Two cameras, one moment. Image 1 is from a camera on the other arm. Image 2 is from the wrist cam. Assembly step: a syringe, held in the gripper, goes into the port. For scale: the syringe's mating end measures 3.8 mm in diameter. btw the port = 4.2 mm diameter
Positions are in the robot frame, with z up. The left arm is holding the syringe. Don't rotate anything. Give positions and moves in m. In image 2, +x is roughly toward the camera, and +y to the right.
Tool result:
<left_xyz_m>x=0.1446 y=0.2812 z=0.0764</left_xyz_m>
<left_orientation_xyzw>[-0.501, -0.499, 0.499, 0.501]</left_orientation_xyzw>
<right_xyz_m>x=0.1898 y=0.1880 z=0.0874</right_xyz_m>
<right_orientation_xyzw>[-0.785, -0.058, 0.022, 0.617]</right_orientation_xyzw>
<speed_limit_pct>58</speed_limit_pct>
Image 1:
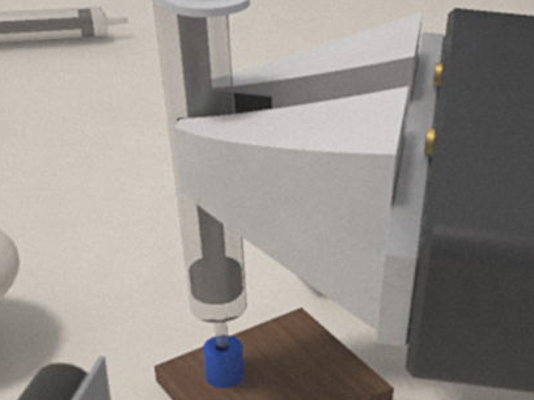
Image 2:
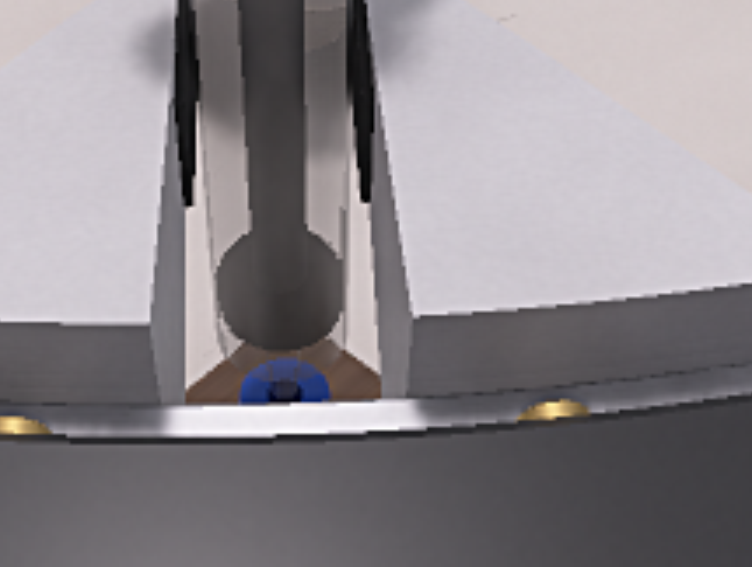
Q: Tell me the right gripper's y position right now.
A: 0.1880 m
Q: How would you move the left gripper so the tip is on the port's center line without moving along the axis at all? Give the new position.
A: x=0.1447 y=0.2813 z=0.0764
